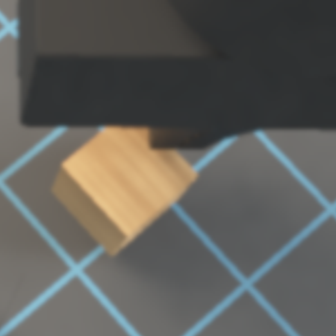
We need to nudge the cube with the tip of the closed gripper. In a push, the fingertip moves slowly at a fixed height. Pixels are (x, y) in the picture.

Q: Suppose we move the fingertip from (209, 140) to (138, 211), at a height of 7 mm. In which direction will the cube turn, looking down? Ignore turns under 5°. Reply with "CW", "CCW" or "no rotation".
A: CW
